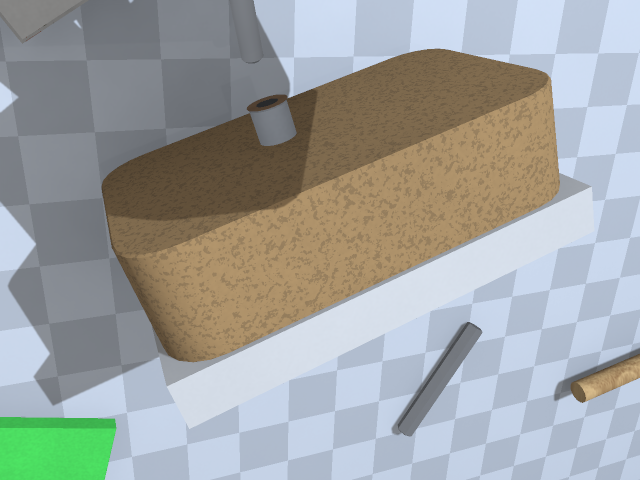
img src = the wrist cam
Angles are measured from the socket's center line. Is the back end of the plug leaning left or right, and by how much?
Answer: Right, 6°

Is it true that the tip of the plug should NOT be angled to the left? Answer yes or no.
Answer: yes

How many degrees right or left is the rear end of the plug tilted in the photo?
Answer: 6° right.

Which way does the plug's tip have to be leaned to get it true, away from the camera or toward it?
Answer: Toward

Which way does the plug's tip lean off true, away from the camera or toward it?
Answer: Away
